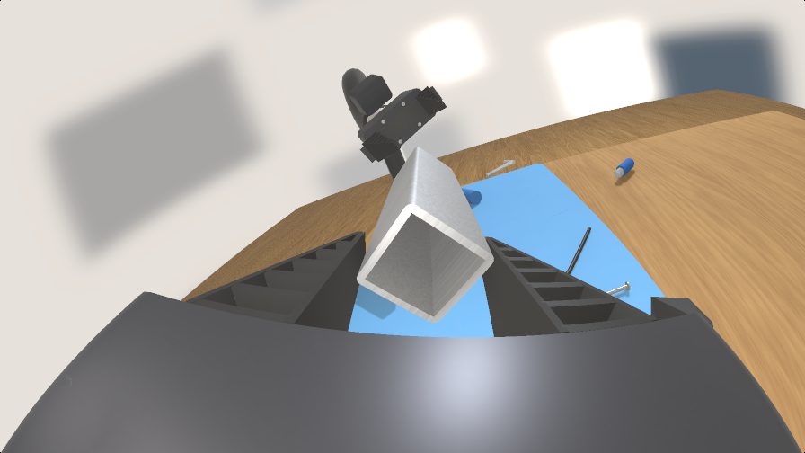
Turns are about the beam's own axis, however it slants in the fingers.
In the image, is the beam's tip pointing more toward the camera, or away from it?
Away
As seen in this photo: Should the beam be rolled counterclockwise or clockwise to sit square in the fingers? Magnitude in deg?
Counterclockwise, 32°
